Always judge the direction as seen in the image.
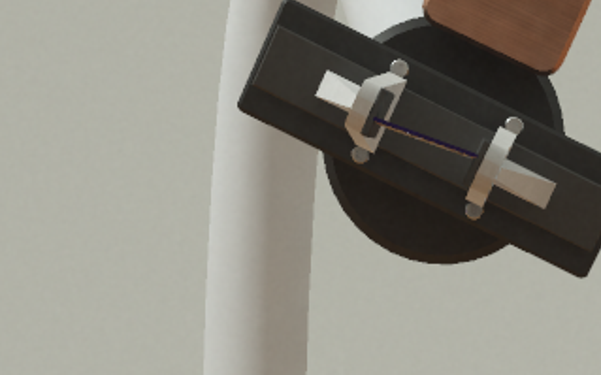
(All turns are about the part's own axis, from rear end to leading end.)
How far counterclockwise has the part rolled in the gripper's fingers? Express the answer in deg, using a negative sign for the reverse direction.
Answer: 6
